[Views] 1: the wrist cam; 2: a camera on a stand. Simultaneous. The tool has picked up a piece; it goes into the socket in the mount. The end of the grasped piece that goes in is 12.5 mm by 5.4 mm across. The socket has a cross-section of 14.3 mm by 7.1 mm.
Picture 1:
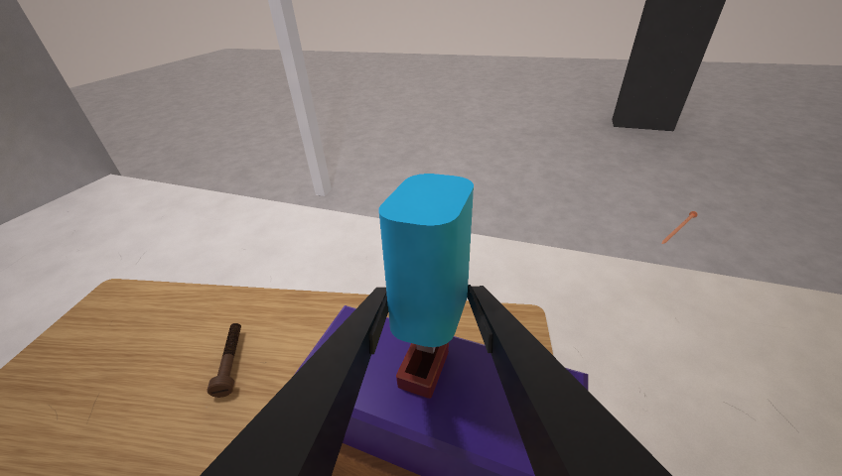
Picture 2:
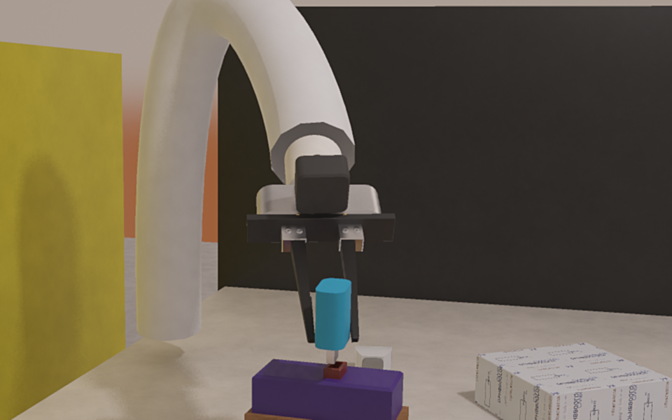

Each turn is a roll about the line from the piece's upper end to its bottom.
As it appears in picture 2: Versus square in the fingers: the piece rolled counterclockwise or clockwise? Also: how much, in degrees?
Clockwise, 18 degrees
